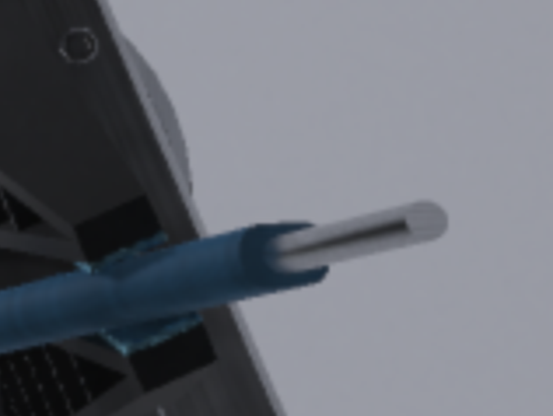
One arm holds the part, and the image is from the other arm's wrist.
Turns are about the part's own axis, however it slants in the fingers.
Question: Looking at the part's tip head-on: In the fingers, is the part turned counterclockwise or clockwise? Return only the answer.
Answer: clockwise
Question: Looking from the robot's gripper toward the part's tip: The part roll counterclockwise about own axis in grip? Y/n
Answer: yes
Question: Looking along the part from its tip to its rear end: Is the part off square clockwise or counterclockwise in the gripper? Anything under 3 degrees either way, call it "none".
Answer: clockwise
